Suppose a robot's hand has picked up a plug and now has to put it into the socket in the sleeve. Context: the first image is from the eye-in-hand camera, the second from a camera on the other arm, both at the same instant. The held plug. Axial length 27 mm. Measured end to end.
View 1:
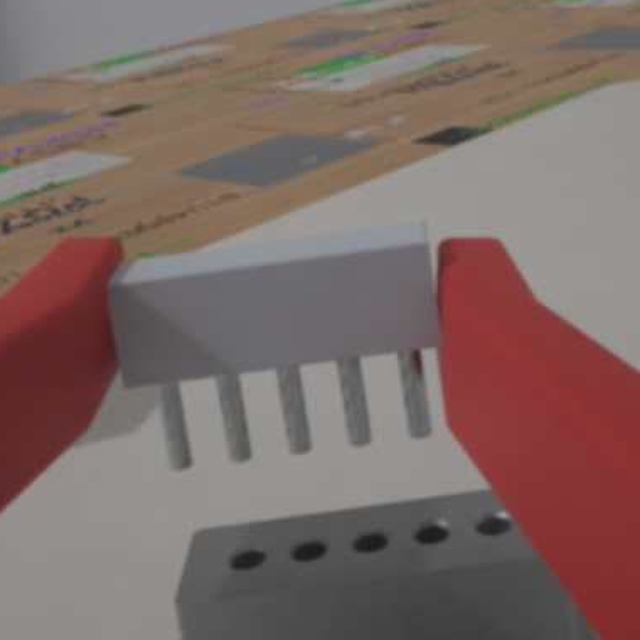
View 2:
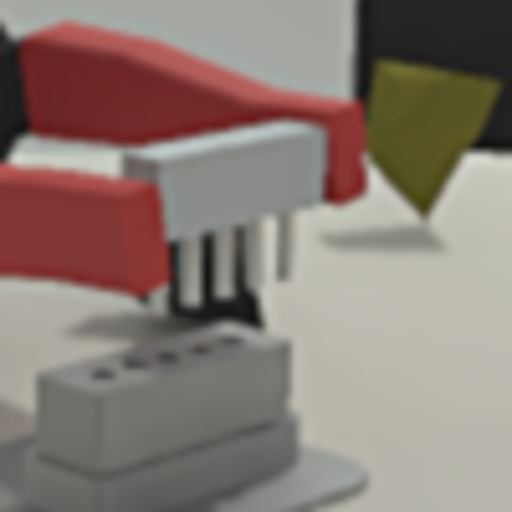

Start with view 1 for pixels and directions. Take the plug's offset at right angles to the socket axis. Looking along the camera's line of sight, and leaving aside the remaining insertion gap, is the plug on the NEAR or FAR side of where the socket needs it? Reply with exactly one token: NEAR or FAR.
FAR
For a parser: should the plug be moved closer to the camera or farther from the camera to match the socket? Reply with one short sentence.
It should be moved closer to the camera.
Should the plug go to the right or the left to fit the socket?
It should go to the right.
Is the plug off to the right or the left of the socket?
It's off to the left.
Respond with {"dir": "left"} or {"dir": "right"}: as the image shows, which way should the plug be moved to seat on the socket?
{"dir": "right"}
